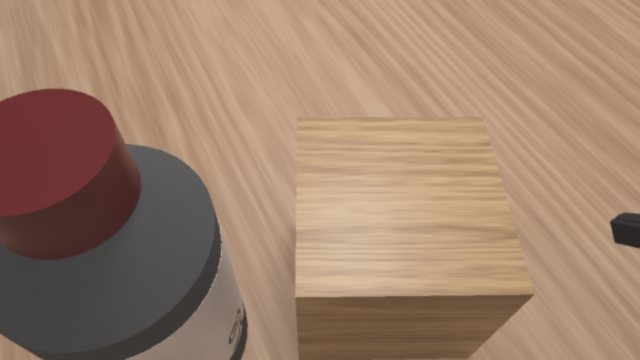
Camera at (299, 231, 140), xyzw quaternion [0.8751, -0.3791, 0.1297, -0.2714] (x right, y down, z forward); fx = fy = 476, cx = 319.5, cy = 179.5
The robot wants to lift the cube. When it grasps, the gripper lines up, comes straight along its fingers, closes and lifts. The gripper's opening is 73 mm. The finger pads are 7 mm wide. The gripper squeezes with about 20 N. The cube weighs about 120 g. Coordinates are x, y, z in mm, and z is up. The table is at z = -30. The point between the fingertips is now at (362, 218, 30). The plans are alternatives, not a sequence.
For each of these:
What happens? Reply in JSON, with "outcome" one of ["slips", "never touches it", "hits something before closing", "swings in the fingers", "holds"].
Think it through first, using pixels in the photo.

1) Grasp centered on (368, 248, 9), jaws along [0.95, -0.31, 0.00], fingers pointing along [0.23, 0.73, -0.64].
Open fingertips: (317, 317) and (514, 209)
Their height above the table: 39 mm
Way in: a finger hits the cube at (320, 315).
Answer: {"outcome": "hits something before closing"}

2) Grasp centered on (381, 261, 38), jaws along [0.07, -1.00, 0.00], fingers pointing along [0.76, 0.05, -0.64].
Open fingertips: (328, 90) and (559, 226)
Their height above the table: 68 mm
Way in: clear.
Between the pads: nothing. They close 9 mm to the side of it.
Answer: {"outcome": "never touches it"}
